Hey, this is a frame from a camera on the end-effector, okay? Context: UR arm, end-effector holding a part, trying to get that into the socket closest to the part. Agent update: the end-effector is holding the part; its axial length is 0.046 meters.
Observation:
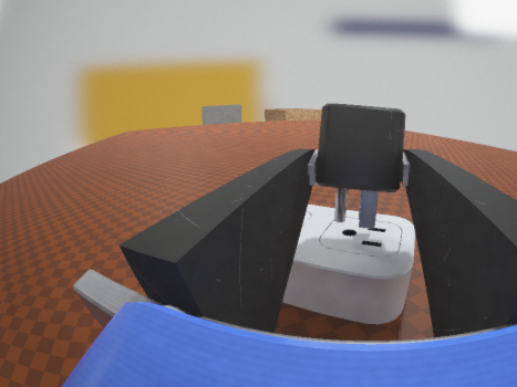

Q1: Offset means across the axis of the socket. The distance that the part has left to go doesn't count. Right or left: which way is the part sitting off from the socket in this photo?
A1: left
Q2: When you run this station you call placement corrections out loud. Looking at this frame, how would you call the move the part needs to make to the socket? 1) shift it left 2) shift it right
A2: 2
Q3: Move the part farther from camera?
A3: Yes
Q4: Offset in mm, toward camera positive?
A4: 2 mm
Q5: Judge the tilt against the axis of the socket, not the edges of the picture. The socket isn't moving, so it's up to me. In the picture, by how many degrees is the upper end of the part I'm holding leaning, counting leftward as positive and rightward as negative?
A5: -3°
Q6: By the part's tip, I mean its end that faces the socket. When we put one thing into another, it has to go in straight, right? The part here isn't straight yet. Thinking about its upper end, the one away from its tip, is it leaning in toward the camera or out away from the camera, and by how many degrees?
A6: Out away from the camera, 12 degrees.
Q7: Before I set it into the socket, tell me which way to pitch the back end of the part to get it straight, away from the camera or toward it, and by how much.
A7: Toward the camera by 12°
